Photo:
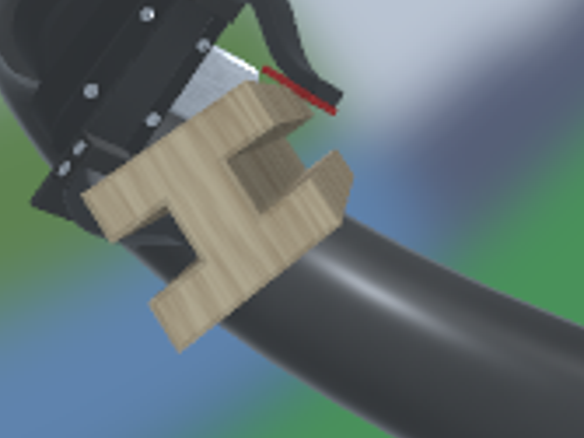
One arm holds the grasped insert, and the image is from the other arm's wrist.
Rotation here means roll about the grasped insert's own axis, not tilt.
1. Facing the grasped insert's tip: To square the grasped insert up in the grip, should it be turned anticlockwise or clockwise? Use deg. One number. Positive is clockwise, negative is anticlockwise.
-24
